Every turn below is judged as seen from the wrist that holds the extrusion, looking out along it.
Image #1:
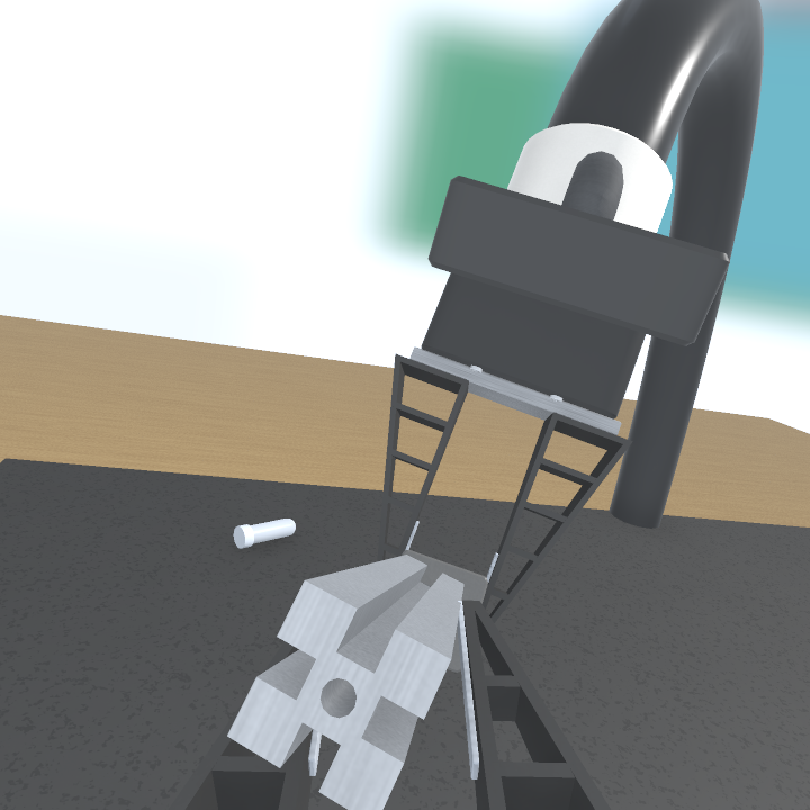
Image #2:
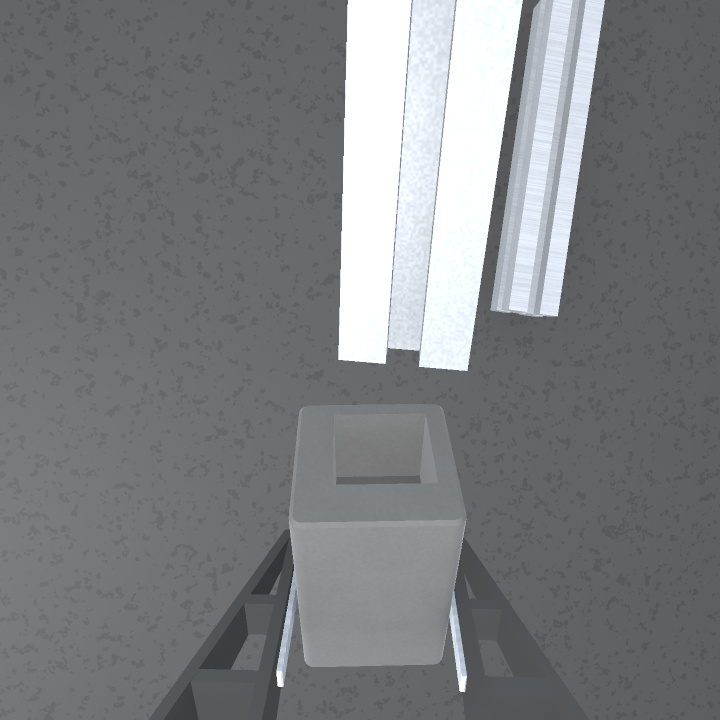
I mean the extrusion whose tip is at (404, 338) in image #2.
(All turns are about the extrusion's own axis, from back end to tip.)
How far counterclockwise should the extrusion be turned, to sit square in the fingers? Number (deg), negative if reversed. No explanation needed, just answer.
+25

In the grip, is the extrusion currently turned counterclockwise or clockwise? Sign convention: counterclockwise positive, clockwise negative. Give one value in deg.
-25

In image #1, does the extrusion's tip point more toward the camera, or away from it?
Away
